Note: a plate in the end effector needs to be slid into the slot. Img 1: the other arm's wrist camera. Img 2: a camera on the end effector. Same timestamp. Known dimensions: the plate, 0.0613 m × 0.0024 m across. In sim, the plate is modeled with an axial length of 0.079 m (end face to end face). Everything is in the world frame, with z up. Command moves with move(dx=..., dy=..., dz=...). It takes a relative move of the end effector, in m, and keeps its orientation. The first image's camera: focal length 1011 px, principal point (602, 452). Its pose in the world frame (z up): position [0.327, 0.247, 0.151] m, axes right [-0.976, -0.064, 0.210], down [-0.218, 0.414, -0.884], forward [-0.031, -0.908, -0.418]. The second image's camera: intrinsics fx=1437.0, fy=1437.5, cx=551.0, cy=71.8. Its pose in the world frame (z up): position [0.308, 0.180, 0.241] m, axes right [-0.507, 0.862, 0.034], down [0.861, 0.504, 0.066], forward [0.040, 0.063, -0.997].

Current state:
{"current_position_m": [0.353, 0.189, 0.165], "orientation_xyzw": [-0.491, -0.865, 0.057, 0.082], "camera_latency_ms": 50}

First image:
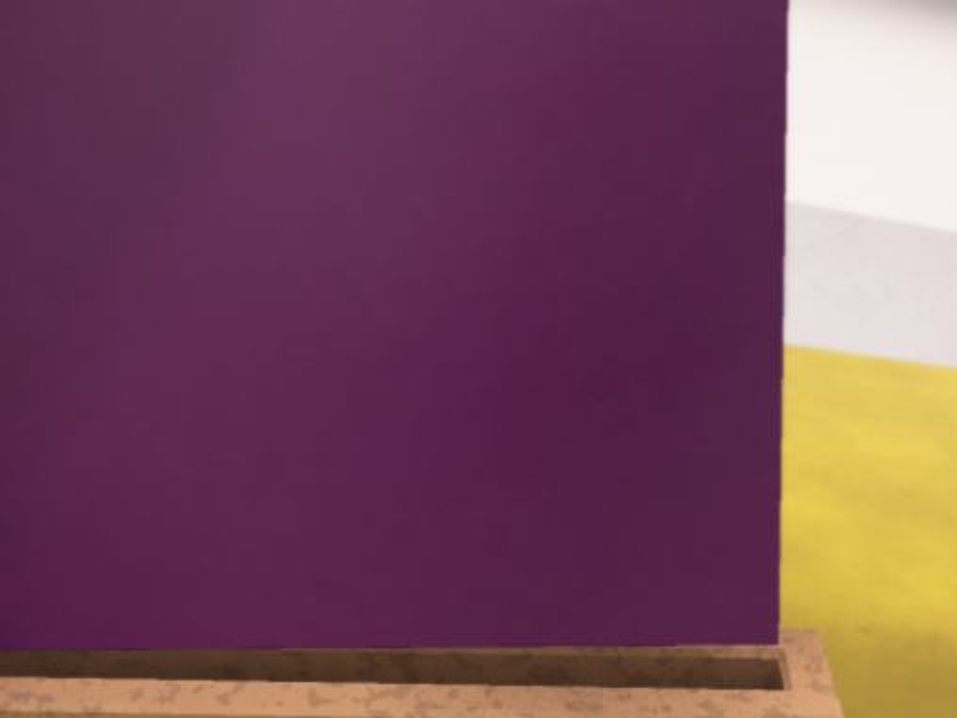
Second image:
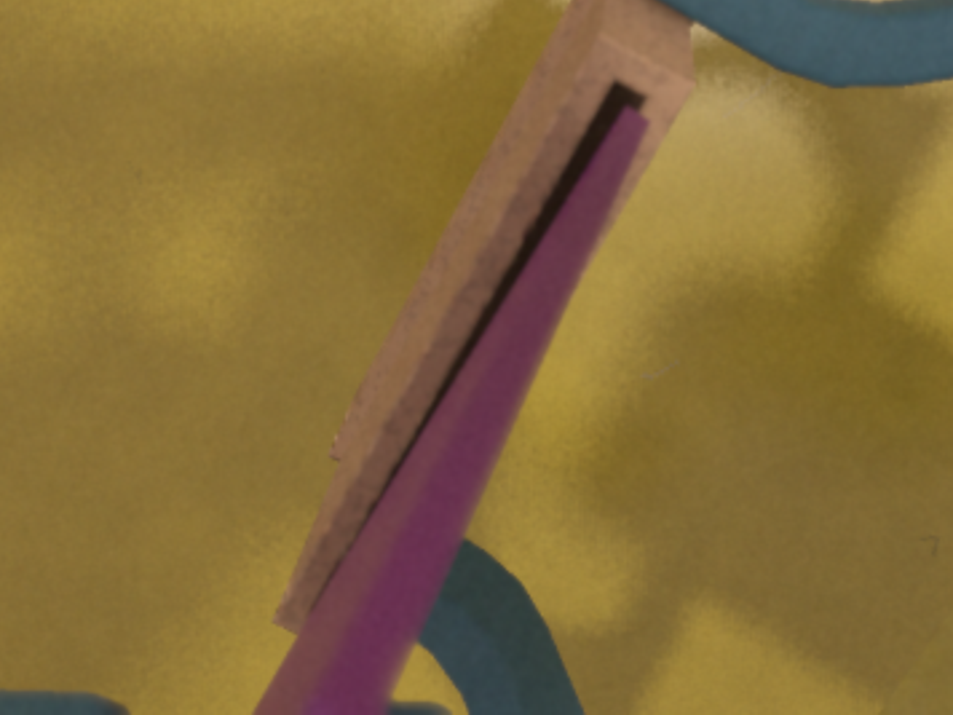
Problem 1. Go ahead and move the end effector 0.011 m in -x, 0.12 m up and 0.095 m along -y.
move(dx=-0.011, dy=-0.095, dz=0.120)

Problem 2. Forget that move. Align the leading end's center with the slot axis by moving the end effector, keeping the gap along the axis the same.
move(dx=0.000, dy=0.000, dz=0.000)
